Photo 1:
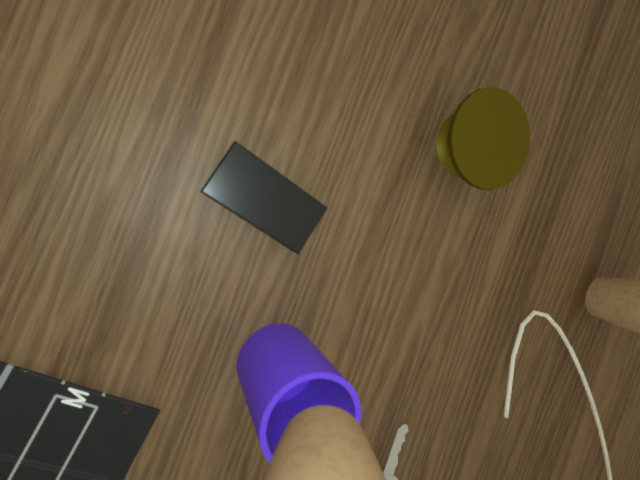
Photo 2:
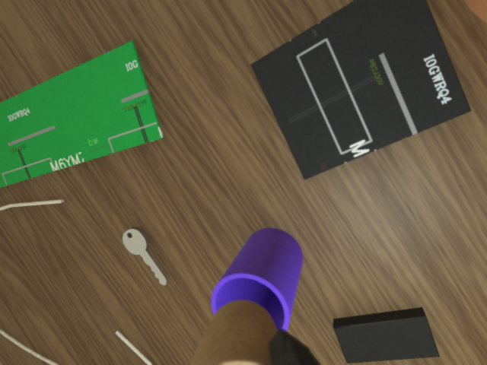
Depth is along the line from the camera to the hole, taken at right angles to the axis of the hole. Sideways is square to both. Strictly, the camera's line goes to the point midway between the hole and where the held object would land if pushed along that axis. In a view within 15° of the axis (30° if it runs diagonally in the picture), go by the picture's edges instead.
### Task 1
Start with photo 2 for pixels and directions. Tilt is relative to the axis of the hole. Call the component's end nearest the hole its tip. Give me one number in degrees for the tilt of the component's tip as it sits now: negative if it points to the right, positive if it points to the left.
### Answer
+11°
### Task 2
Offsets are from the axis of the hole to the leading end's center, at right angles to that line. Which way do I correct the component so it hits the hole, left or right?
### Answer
left
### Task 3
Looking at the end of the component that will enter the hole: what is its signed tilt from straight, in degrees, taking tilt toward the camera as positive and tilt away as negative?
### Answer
-19°
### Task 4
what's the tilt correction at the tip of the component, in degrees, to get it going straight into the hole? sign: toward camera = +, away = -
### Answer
+19°
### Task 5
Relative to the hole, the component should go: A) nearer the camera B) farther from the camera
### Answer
B
